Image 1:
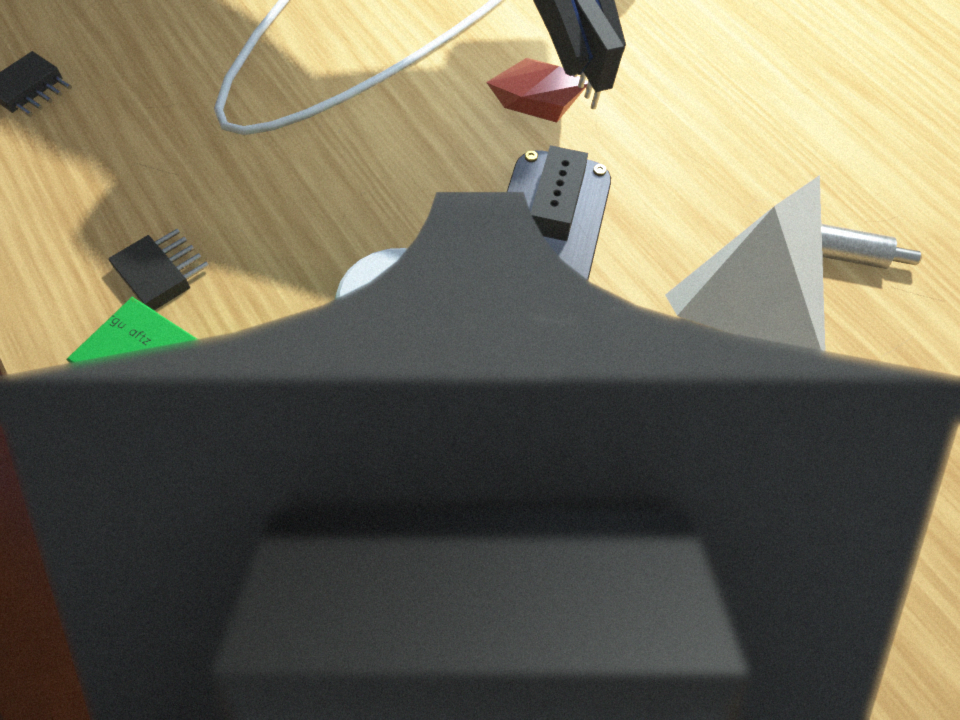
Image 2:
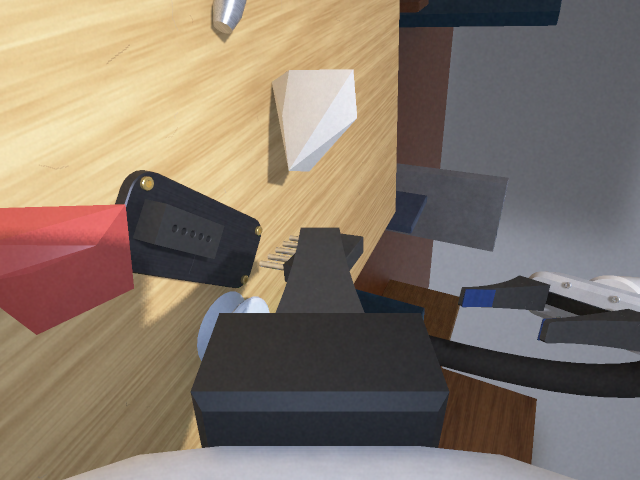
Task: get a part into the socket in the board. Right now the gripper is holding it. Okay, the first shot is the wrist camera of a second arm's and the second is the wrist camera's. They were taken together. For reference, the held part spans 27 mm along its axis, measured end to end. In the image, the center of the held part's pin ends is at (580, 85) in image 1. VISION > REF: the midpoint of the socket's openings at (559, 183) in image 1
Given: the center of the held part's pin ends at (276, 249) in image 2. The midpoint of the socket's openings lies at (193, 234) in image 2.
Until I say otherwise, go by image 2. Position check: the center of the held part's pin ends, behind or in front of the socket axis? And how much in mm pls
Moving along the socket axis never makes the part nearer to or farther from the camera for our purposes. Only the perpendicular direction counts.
6 mm in front
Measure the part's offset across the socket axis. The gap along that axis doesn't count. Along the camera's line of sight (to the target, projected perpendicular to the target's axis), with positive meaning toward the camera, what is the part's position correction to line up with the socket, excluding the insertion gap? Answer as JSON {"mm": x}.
{"mm": -6}
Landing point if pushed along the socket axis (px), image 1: (567, 172)
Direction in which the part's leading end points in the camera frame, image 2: [-0.91, -0.13, 0.39]
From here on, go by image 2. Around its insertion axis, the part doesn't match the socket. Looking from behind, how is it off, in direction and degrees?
Counter-clockwise by 36°
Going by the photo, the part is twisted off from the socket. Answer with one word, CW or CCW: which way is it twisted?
CCW
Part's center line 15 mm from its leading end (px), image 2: (316, 256)
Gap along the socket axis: 42 mm
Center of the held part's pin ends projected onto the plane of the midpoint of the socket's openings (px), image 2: (184, 226)
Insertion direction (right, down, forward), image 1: [-0.01, 0.49, 0.87]
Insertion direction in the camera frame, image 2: [-0.89, -0.20, 0.40]
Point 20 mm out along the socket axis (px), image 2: (233, 244)
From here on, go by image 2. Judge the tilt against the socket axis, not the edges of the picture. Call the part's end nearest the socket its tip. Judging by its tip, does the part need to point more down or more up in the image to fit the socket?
up
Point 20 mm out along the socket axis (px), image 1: (565, 144)
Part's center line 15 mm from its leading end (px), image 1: (589, 50)
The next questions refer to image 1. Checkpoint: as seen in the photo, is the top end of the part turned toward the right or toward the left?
right
